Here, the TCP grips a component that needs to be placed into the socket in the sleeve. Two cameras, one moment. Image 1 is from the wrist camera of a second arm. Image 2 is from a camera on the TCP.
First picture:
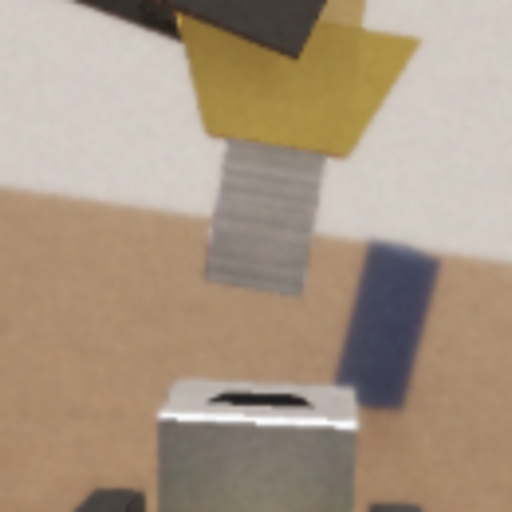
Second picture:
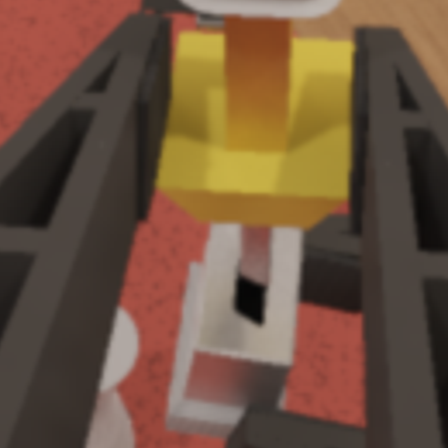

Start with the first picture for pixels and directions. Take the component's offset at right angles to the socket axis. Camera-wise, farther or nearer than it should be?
Farther
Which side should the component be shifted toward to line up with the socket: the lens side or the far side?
the lens side
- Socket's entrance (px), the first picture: (260,399)
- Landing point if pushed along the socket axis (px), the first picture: (249,396)
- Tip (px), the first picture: (252,288)
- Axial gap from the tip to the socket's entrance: 11.0 mm
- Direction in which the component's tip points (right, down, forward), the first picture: [-0.17, 0.99, 0.03]
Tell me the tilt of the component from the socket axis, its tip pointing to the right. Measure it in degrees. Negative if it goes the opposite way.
-8
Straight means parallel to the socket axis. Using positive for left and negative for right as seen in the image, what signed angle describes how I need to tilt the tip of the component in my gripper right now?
-8°
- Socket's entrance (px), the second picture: (251,285)
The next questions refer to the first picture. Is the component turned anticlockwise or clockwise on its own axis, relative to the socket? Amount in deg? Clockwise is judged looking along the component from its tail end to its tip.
Anticlockwise, 1 degree
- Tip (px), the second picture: (257,251)
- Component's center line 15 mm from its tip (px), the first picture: (278,137)
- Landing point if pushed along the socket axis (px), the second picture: (245,292)
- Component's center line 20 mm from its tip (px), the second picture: (259,142)
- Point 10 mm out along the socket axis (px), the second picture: (262,247)
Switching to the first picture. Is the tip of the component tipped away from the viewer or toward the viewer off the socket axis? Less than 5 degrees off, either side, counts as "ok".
Toward
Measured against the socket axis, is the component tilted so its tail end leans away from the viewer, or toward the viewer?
Away
